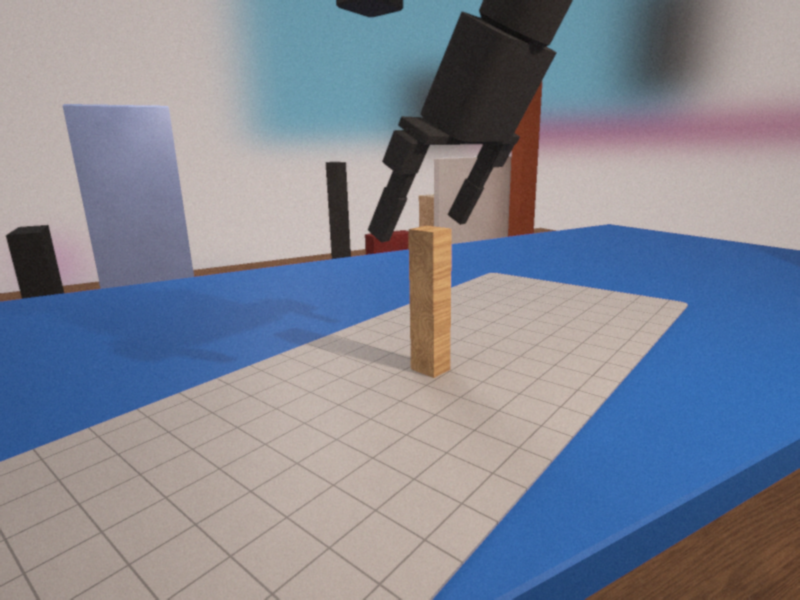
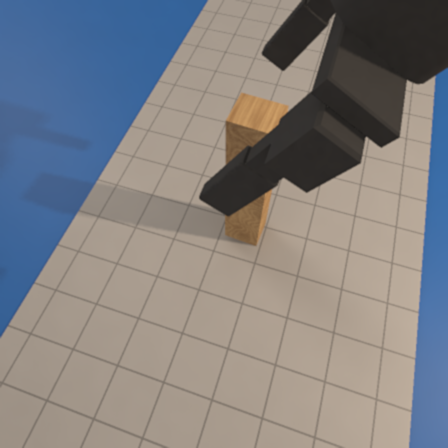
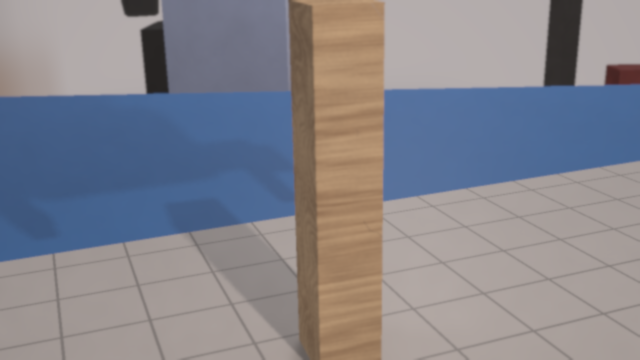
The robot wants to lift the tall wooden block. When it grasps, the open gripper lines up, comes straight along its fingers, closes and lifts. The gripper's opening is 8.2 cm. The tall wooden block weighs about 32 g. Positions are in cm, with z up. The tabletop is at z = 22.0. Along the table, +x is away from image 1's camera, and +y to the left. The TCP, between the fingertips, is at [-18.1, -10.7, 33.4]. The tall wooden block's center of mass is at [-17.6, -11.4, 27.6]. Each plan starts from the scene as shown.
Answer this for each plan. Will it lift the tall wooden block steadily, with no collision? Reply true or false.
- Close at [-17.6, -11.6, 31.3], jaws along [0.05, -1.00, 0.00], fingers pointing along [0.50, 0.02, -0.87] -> true
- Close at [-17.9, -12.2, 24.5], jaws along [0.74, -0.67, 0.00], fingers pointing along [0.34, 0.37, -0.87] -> true
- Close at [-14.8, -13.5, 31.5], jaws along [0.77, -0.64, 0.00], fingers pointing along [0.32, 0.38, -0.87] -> false
